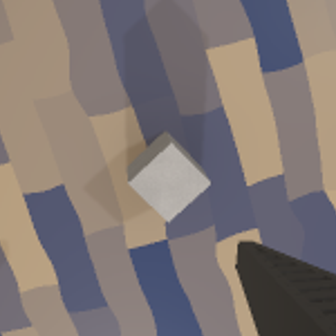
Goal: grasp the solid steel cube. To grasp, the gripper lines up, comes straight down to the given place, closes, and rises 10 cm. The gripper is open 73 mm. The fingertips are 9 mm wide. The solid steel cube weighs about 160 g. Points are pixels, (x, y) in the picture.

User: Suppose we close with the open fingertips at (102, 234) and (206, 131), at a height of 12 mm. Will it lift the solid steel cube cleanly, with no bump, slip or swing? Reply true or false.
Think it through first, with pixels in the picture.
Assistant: Way in: clear.
The fingers overlap it by 15 mm from their tips.
Width at the pads: 27 mm
Once gripped, the pads press on it head-on.
Weight: about 160 g
Center of mass: (167, 174), 1 mm horizontally from the middle of where it's gripped
The pads can hold that.
Answer: true
